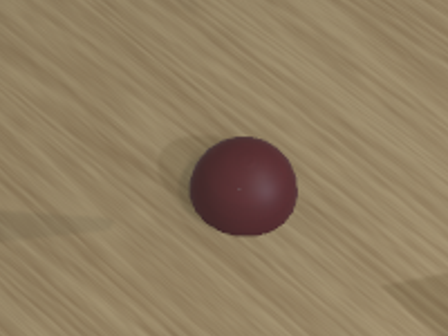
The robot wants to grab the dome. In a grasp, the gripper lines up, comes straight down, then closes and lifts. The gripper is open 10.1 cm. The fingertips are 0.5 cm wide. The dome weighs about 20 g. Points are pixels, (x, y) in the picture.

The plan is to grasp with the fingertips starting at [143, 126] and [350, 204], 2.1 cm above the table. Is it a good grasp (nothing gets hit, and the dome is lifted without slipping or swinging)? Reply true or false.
false
